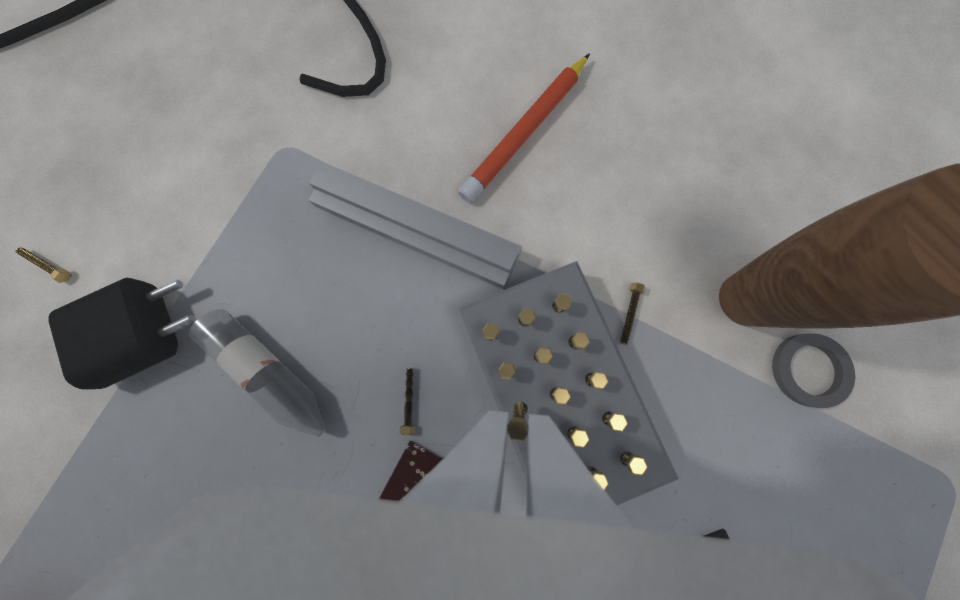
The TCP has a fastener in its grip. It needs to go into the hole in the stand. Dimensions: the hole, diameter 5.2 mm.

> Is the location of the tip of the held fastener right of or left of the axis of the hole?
left
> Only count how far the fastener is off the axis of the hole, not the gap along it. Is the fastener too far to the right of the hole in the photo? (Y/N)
N
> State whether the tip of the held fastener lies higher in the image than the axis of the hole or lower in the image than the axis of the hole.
higher
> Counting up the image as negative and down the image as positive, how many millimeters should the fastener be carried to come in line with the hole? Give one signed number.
+2 mm
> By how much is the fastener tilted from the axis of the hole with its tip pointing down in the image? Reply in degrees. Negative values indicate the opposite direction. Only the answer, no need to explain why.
-9
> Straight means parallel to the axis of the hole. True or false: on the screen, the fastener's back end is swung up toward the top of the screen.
False
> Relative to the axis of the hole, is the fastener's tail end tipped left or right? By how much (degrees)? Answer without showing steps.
left, 5°
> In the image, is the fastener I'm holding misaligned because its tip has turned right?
Yes
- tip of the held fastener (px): (519, 407)
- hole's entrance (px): (521, 409)
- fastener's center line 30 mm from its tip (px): (517, 430)
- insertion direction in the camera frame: [0.03, 0.18, 0.98]
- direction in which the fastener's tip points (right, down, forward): [0.11, 0.03, 0.99]
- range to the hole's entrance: 17.1 cm
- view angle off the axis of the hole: 7°
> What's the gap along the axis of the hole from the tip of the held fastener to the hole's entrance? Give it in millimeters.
Unclear when looking along the axis: probably 1 to 20 mm. A look from the side would help.
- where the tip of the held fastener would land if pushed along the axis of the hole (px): (517, 404)
